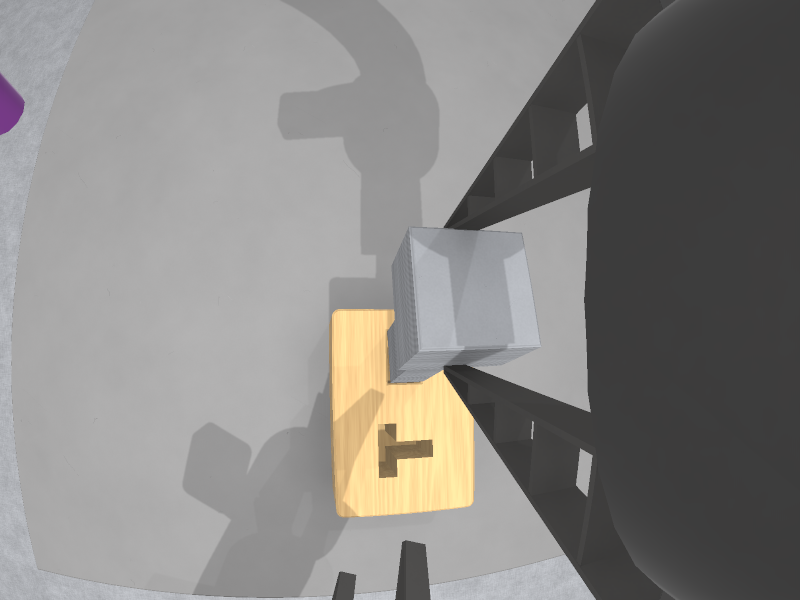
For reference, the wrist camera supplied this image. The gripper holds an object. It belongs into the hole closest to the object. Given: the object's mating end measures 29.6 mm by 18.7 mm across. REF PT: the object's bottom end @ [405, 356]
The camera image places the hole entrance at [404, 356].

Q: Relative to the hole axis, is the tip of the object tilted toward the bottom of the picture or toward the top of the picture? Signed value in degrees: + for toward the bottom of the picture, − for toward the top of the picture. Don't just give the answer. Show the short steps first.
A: Tip at [405, 356]
50 mm back along its center line: [427, 334]
If it were straight, that would be at [428, 353]
The difference has a component of 19.5 px toward the top of the picture
At about 2.2 px/mm, that's 19.5 / 2.2 = 8.9 mm
Its back end leans asin(8.9 / 50) = 10° that way, so its tip points toward the bottom of the picture
Answer: +10

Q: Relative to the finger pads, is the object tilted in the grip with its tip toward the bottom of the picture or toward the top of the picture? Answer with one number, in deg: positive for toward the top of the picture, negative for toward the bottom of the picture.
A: -19
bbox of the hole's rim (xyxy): [387, 330, 421, 383]
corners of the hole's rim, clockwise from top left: [387, 330], [419, 330], [421, 382], [387, 383]
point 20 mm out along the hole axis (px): [411, 356]
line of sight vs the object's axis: 17°
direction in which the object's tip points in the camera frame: [-0.19, 0.32, 0.93]

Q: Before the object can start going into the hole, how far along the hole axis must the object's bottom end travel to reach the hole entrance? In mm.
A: Can't tell exactly when looking along the axis: about 0 to 9 mm. A look from the side would settle it.
